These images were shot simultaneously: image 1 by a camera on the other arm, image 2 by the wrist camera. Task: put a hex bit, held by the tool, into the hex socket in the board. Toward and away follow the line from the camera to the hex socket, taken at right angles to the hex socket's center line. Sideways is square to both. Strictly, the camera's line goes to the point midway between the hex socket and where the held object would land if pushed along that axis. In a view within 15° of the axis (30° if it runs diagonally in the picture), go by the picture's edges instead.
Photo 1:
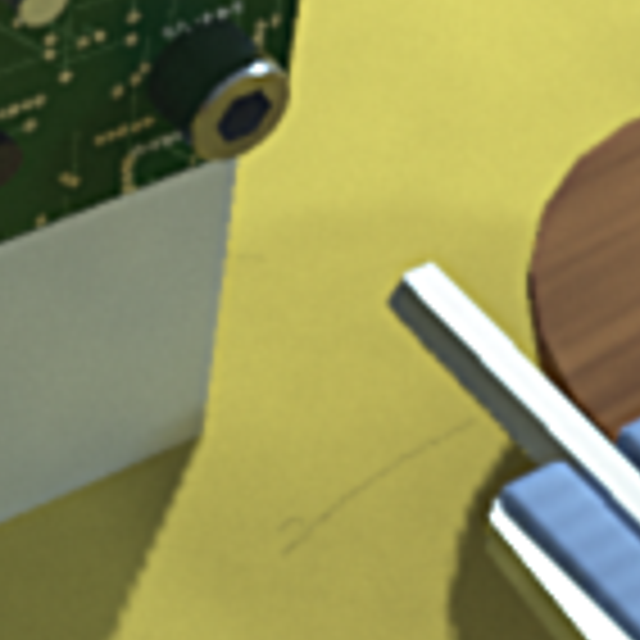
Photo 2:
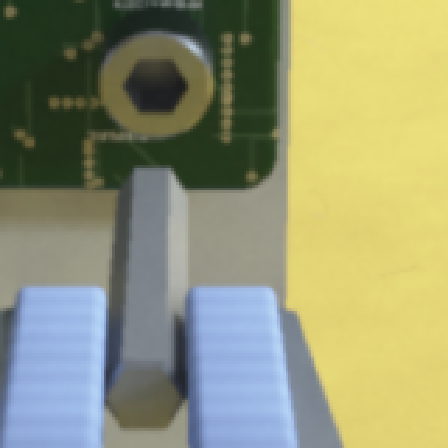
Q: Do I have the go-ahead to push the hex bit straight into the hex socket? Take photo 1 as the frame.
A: Yes. It's lined up and straight, so push it straight in.
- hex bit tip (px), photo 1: [411, 288]
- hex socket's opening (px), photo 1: [244, 116]
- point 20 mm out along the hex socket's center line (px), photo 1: [366, 243]
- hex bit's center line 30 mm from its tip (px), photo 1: [632, 518]
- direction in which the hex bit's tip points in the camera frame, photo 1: [-0.48, -0.58, 0.66]
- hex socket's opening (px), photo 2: [155, 86]
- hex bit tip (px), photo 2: [151, 194]
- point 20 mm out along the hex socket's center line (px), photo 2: [152, 164]
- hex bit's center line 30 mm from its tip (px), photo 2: [145, 366]
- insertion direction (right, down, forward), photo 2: [0.02, -0.22, 0.98]
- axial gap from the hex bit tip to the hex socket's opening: 27 mm
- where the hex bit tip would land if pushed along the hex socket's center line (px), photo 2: [156, 85]
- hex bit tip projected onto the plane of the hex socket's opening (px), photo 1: [244, 115]
